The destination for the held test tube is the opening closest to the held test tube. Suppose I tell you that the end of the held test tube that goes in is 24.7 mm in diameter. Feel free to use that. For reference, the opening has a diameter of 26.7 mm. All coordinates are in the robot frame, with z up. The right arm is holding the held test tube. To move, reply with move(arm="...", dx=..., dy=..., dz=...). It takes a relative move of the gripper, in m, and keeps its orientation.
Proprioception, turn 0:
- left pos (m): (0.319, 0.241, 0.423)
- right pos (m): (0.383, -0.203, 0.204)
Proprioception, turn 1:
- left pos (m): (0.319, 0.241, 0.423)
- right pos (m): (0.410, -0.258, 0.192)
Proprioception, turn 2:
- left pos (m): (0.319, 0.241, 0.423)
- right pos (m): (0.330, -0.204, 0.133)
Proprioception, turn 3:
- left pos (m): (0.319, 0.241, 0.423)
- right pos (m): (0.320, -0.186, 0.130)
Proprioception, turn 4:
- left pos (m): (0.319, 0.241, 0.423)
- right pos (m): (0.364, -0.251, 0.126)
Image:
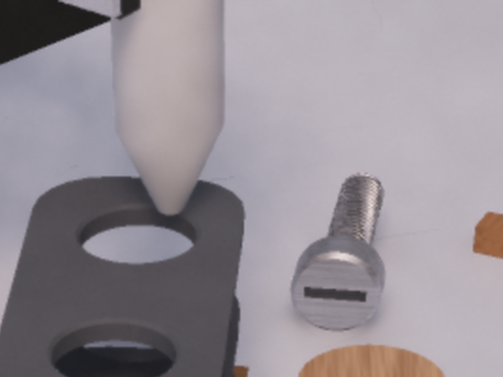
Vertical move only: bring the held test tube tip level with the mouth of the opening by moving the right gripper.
move(arm="right", dx=0.000, dy=0.000, dz=-0.002)
